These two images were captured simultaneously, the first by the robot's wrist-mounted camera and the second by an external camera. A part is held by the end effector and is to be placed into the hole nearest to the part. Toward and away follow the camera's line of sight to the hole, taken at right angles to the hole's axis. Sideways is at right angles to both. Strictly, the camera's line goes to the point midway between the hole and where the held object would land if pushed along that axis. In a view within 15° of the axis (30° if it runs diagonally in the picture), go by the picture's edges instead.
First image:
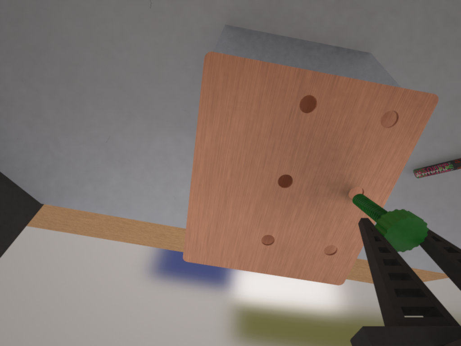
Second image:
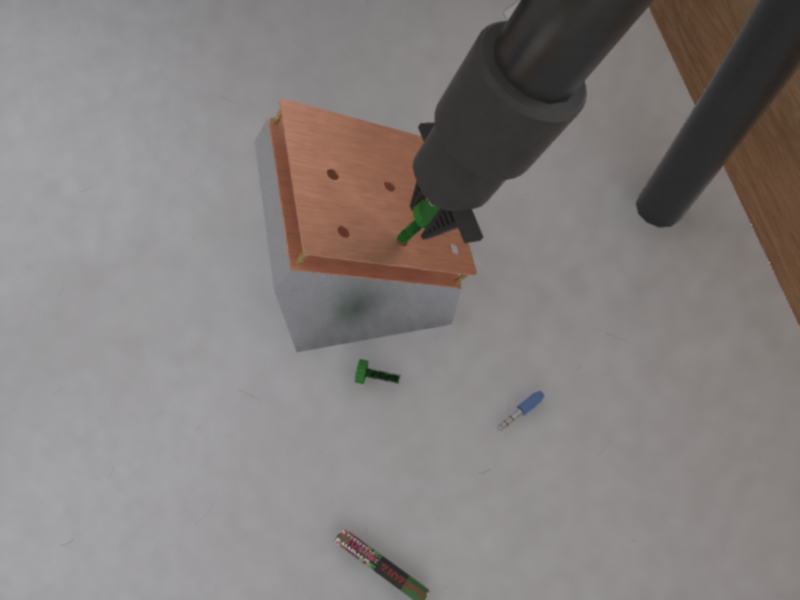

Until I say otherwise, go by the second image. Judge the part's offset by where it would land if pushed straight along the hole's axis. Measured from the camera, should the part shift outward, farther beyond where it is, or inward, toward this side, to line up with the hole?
Outward

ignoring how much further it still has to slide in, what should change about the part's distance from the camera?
make it farther
